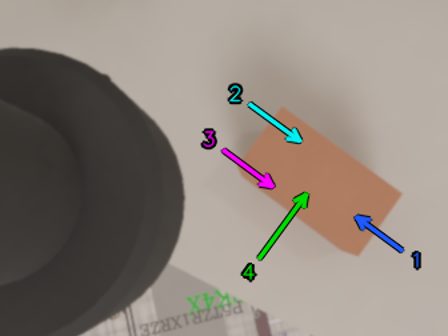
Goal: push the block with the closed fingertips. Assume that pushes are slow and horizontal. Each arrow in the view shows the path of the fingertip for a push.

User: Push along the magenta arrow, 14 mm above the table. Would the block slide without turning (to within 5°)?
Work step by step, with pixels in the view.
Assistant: The push goes from (224, 150) to (272, 186).
In the view, it goes mostly right.
The center of mass is at (314, 184).
The push's line passes below the center of mass.
Pushing right, below the center of mass, turns it counterclockwise.
Answer: No.
